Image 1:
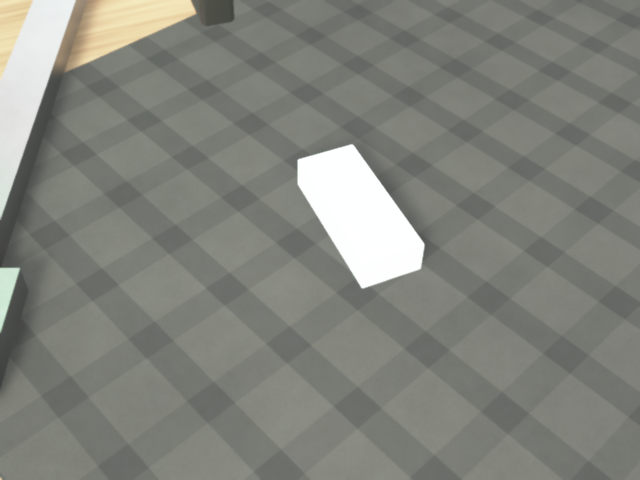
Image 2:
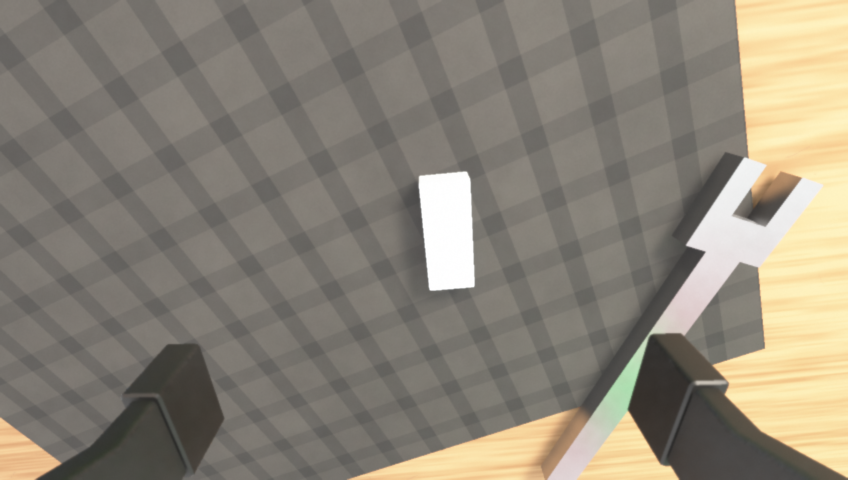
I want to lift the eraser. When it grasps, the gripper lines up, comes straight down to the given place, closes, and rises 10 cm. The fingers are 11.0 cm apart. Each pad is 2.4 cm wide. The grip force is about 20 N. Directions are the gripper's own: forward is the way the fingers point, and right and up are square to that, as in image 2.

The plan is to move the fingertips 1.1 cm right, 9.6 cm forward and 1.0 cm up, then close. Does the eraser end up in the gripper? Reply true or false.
true

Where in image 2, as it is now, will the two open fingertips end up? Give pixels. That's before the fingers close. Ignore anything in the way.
[330, 214] and [560, 209]

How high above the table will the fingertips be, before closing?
0.5 cm

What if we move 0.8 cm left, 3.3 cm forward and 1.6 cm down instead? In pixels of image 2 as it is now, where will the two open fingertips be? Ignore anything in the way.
[248, 345] and [555, 338]

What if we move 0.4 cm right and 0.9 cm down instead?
[237, 408] and [643, 399]

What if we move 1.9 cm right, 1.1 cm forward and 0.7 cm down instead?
[302, 371] and [676, 363]

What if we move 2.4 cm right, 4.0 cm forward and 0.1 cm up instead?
[337, 291] and [646, 285]

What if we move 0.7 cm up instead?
[207, 363] and [642, 354]

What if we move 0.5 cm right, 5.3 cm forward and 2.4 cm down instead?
[302, 328] and [568, 322]

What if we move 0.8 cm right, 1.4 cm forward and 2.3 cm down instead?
[276, 402] and [621, 394]

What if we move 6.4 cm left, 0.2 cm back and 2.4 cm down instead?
[4, 458] and [396, 449]
